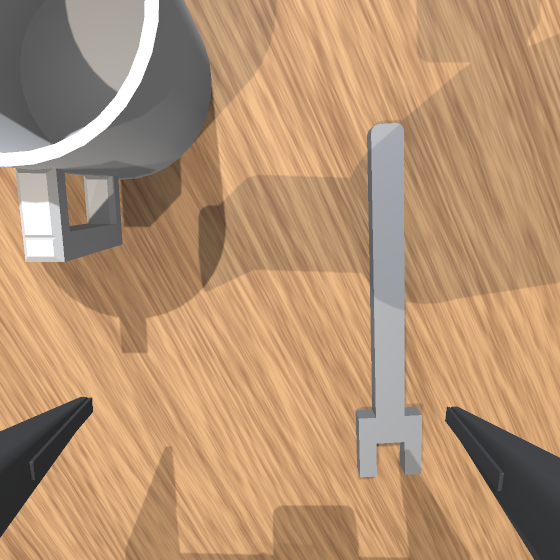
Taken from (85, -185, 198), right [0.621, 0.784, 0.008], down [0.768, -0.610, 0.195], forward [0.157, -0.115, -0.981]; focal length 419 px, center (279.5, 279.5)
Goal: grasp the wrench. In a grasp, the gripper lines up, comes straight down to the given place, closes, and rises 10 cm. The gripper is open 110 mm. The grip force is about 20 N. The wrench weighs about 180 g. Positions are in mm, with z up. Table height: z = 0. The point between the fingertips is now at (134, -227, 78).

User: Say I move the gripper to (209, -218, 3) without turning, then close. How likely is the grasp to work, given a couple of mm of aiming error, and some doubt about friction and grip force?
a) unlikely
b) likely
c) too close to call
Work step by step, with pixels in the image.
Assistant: Open fingertips: (271, 428) and (484, 433)
Their height above the table: 3 mm
Way in: clear.
The fingers overlap it by 6 mm from their tips.
Width at the pads: 31 mm
Once gripped, the pads press on it head-on.
Weight: about 180 g
Center of mass: (387, 327), 57 mm horizontally from the middle of where it's gripped
The pads can hold that.
Answer: b

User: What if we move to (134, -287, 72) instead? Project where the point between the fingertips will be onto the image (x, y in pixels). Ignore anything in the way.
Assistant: (135, 500)

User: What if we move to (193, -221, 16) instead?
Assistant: (359, 425)

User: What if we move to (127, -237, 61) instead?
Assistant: (236, 385)

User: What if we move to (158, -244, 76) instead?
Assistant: (274, 486)
